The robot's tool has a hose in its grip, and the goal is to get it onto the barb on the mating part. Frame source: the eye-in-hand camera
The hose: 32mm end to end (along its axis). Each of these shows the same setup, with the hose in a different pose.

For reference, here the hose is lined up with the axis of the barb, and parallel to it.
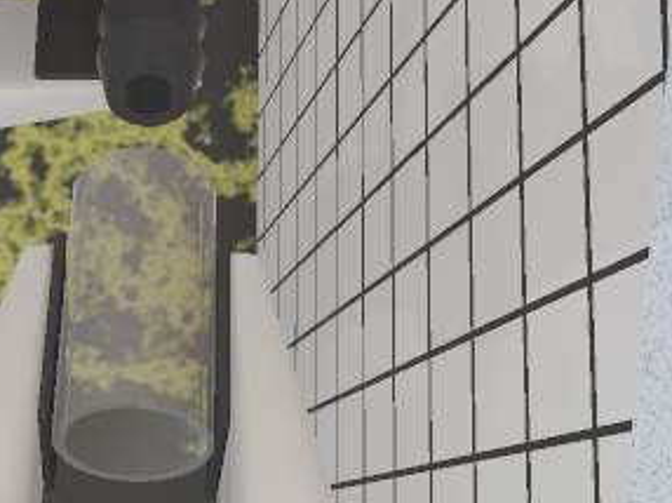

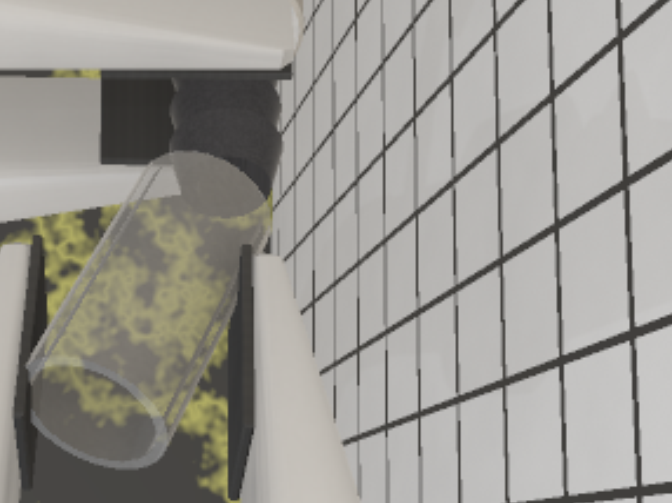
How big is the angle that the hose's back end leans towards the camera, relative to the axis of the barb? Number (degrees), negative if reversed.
7.8
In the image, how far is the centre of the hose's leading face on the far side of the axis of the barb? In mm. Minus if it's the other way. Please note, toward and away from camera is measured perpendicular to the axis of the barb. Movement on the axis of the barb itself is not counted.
0.0
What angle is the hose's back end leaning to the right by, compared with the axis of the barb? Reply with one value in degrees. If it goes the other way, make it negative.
-19.4
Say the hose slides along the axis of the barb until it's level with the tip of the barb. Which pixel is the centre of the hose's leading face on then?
[204, 188]

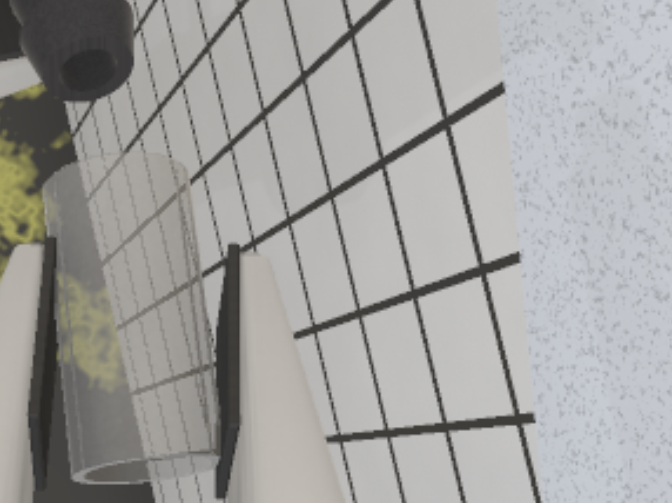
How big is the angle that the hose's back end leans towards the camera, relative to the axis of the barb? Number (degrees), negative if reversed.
-12.2
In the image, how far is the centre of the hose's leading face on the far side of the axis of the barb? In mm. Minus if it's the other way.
4.6
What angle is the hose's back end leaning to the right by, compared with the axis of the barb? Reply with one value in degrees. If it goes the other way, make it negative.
-8.5
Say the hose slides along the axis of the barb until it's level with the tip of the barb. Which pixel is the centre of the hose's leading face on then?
[91, 97]

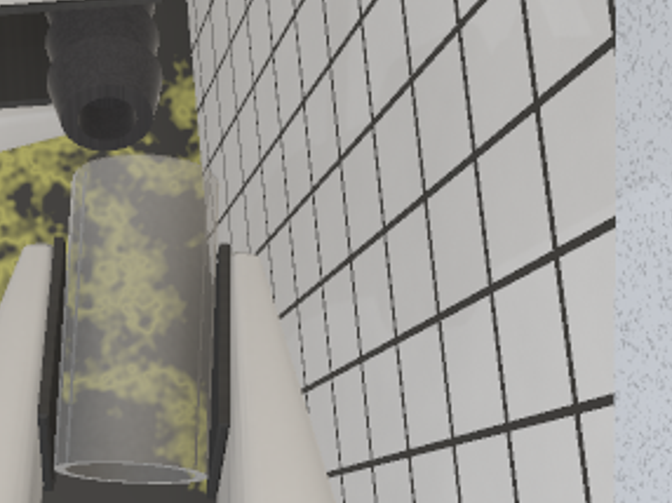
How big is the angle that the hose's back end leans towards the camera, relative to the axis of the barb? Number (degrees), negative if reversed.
-20.0
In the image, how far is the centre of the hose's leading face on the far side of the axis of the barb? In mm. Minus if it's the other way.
2.1
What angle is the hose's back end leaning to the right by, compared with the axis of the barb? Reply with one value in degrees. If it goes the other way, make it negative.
-6.9
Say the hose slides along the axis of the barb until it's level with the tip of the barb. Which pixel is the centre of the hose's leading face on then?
[141, 129]
